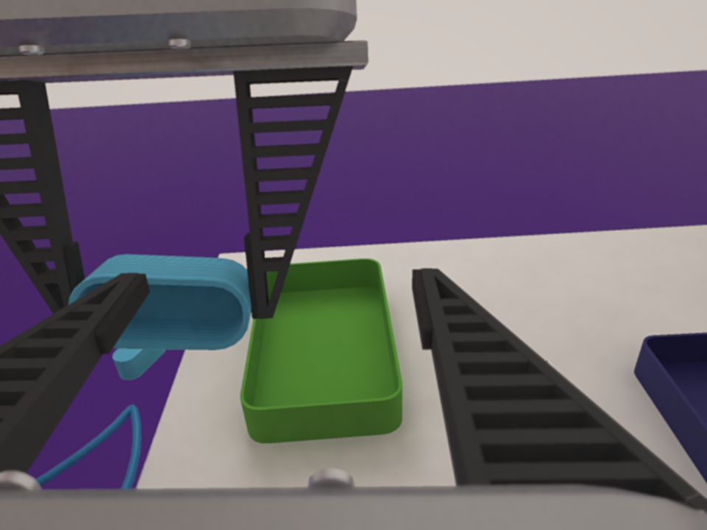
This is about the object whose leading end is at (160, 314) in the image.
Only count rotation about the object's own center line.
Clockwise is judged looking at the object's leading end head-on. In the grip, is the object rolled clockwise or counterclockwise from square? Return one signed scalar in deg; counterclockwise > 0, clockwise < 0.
-7

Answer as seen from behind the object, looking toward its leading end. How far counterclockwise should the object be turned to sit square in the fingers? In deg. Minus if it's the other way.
-7

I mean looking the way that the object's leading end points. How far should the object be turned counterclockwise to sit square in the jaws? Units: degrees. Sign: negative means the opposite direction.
-7
